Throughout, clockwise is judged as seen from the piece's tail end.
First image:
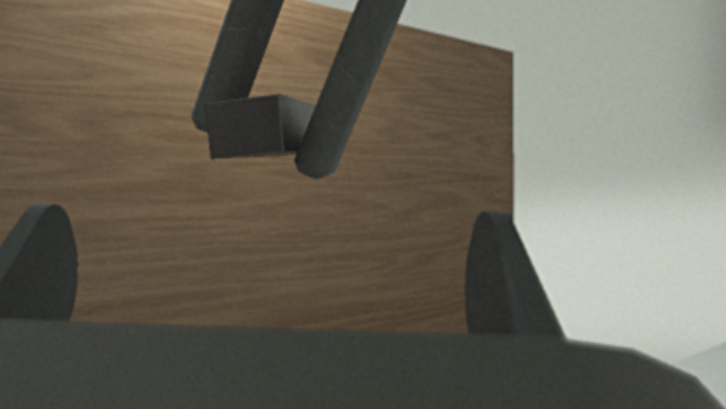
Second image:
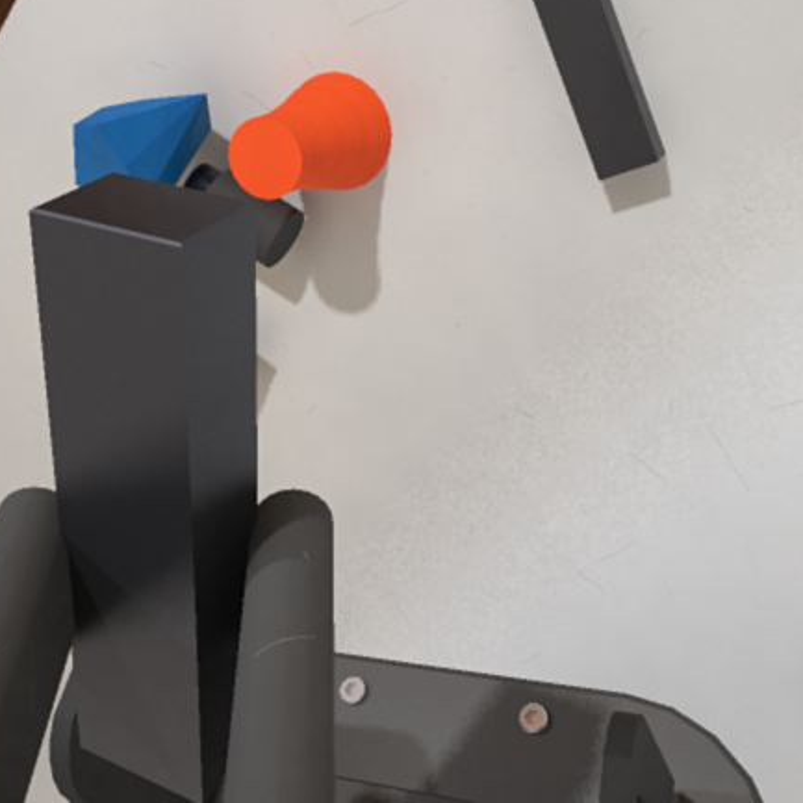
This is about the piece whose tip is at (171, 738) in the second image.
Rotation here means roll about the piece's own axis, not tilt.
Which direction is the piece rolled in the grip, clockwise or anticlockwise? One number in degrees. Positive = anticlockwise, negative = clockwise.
-27.6
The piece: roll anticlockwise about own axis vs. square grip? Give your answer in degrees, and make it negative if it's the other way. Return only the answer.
-27.6
